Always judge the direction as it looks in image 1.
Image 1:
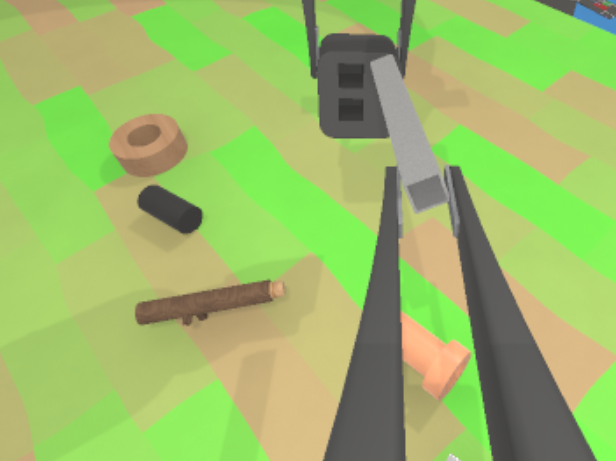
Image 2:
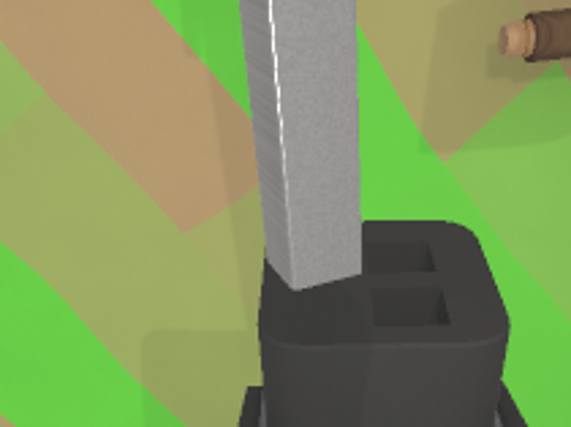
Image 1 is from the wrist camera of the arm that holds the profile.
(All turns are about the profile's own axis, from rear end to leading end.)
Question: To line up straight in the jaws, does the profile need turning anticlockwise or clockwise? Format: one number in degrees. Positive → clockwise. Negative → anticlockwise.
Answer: 20
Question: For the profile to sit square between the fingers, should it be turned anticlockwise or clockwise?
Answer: Clockwise
